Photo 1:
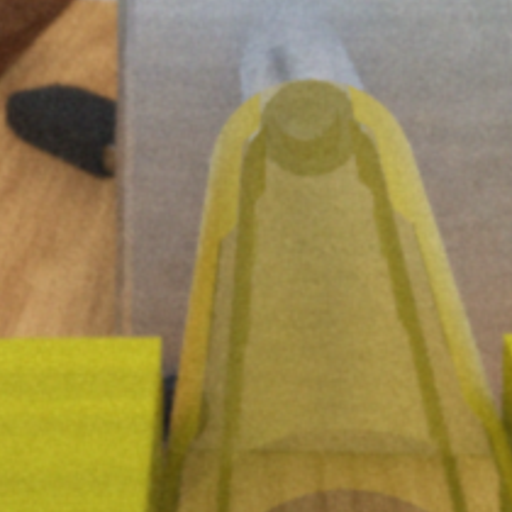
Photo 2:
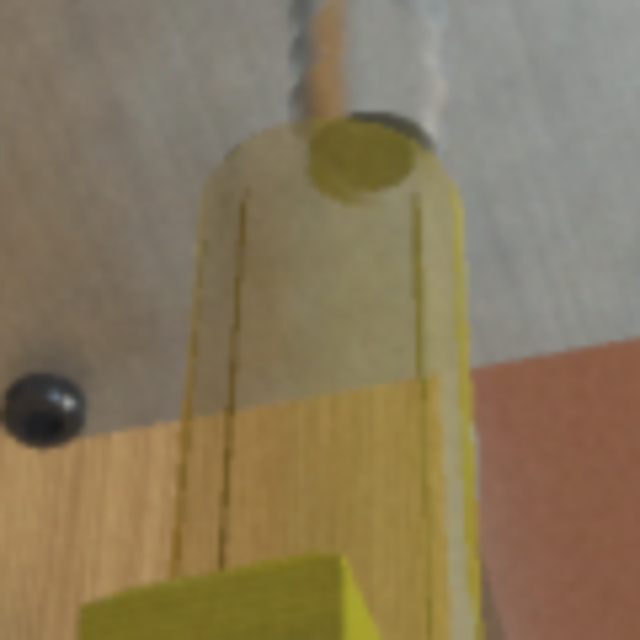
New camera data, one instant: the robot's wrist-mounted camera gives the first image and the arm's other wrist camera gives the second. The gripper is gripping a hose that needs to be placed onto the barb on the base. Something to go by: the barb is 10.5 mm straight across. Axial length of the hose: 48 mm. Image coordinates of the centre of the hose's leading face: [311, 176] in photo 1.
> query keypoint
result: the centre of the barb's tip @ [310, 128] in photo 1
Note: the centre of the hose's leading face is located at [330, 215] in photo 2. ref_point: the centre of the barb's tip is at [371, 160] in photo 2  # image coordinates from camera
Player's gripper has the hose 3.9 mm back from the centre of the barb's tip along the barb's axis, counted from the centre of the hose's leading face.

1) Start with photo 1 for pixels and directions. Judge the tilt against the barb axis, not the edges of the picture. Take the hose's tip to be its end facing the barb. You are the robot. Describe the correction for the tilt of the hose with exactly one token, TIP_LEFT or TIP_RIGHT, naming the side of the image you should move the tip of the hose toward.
TIP_LEFT

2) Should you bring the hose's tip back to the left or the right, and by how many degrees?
The left, 3°

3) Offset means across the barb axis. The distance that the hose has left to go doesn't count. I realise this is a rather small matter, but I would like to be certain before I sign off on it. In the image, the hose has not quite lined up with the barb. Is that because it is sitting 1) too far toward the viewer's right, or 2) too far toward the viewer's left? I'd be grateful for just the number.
2

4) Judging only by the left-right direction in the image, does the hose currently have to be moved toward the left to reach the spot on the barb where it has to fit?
No

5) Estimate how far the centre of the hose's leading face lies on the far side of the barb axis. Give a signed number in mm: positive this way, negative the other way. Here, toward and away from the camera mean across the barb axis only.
2.5

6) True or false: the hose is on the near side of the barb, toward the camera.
False
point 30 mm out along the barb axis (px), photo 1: [351, 295]
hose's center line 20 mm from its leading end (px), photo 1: [321, 291]
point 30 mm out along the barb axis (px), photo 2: [382, 604]
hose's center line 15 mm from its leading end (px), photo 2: [326, 418]
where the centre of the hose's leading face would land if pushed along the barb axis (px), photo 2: [330, 167]
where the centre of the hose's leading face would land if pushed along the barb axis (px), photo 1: [307, 159]
